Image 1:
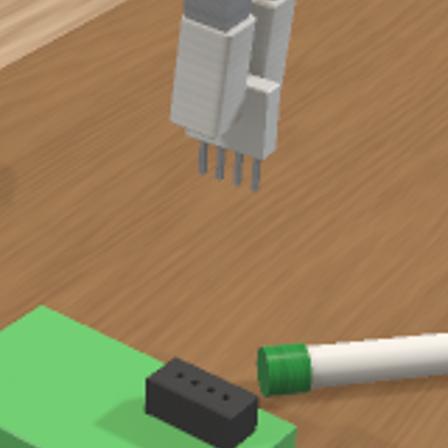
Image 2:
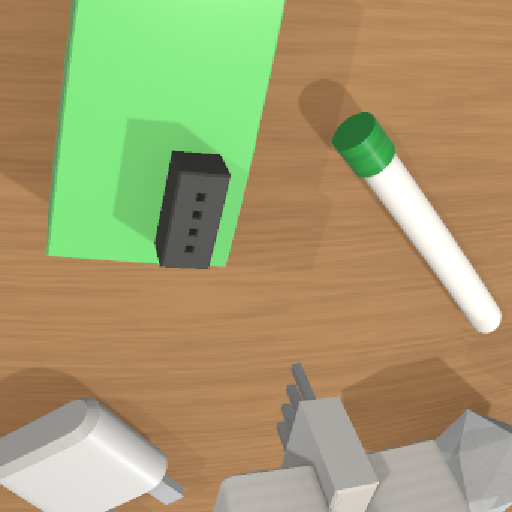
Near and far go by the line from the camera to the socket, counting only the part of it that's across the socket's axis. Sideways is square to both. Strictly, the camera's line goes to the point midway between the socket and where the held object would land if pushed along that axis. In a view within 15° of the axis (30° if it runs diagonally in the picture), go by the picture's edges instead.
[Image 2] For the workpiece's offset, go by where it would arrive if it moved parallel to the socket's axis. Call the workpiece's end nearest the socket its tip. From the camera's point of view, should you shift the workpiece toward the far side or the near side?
The near side

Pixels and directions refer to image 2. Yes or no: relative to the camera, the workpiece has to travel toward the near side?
Yes

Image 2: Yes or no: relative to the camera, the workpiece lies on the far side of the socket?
Yes

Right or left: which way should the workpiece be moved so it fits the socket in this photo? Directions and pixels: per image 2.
left

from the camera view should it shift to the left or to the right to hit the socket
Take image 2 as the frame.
to the left

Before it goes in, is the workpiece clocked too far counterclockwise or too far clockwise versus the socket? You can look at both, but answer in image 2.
counterclockwise

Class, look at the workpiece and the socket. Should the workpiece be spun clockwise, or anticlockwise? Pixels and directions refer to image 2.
clockwise

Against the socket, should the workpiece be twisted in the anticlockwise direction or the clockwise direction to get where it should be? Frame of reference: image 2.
clockwise
